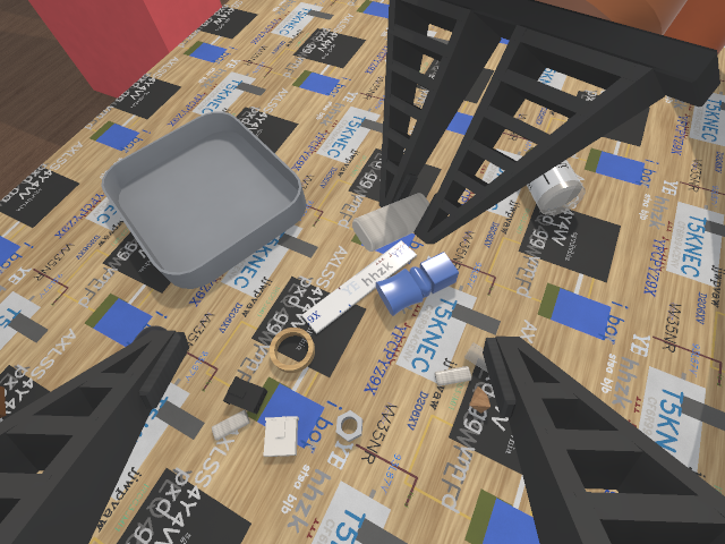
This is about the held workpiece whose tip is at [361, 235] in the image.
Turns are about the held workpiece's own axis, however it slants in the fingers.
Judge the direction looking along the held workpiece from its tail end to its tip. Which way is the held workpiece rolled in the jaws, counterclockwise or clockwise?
counterclockwise
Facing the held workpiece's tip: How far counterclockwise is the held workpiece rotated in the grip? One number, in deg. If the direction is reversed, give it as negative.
-23
